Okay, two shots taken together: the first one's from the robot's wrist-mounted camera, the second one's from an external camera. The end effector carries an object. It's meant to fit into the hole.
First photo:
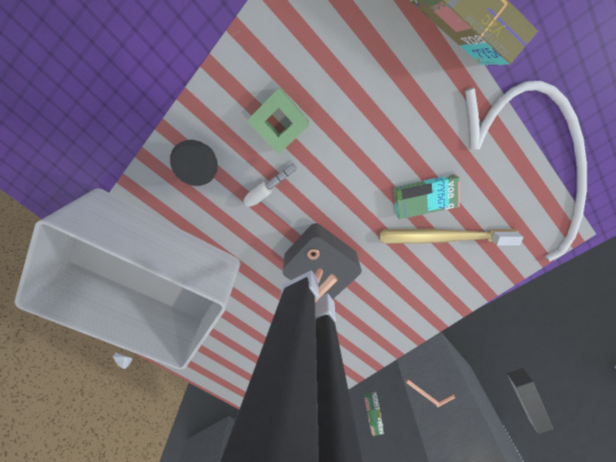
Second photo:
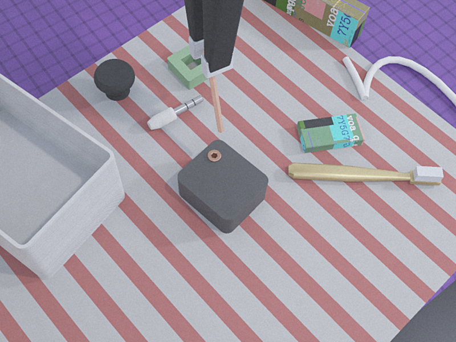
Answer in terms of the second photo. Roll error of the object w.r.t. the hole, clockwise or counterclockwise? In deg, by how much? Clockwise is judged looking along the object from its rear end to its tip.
Can't tell exactly from this view: probably between 30 degrees clockwise and 13 degrees counterclockwise. A closer look or another angle would help.
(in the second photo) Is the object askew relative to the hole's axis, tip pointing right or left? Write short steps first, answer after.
Tip at [220, 131]
30 mm back along its center line: [215, 98]
If it were straight, that would be at [221, 108]
The difference has a component of 6.6 px left
At about 1.41 px/mm, that's 6.6 / 1.41 = 4.7 mm
Its rear end leans asin(4.7 / 30) = 9° that way, so its tip points right
So: Right
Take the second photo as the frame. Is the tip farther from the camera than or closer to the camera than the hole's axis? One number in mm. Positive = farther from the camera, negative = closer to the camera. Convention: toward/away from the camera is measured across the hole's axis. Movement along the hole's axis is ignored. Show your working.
The second photo: tip at [220, 131], hole at [214, 155]
The first photo: tip at [319, 271], hole at [313, 254]
Let g be the gap along the axis, d the offset away from the second photo's camera, and s the offset to the right in the second photo
s ≈ 4.5 mm
In the second photo it looks 18.1 mm out along the axis: 0.5 g + 0.86 d - 0.01 s = 18.1
In the first photo it looks 12.9 mm out along the axis: 0.53 g - 0.85 d + 0.01 s = 12.9
Solving: g = 30.1 mm, d = 3.6 mm
So: +3.6
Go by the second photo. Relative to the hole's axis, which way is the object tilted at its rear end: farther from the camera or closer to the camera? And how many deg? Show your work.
Tip at [220, 131]
30 mm back along its center line: [215, 98]
If it were straight, that would be at [221, 108]
The difference has a component of 11.0 px farther from the camera
At about 1.16 px/mm, that's 11.0 / 1.16 = 9.5 mm
Its rear end leans asin(9.5 / 30) = 18° that way, so its tip points closer to the camera
So: 18 degrees farther
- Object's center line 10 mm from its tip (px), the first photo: [318, 275]
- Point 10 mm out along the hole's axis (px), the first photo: [313, 261]
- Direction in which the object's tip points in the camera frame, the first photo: [0.16, -0.16, 0.97]
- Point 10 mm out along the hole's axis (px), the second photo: [214, 148]
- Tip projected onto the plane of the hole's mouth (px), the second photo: [220, 151]
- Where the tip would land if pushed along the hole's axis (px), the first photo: [318, 250]
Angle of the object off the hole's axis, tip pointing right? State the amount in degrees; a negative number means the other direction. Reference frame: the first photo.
+8
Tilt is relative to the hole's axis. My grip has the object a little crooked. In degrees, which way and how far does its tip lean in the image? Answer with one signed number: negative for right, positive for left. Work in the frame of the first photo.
-8°
